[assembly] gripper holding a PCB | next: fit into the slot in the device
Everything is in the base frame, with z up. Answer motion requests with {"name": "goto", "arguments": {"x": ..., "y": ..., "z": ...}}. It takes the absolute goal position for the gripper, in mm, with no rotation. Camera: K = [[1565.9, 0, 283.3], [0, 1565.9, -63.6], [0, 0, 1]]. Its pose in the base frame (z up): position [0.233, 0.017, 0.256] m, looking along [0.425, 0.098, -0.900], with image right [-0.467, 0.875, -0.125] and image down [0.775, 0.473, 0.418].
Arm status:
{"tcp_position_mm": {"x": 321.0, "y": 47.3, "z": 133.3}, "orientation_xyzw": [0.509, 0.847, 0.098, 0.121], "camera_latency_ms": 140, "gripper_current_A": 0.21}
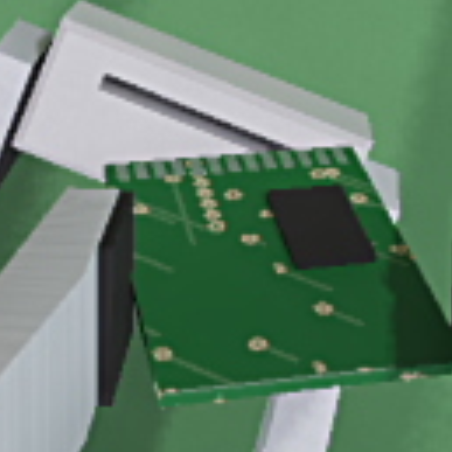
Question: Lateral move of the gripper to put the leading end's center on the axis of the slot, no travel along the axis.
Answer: {"name": "goto", "arguments": {"x": 320.9, "y": 44.6, "z": 133.1}}
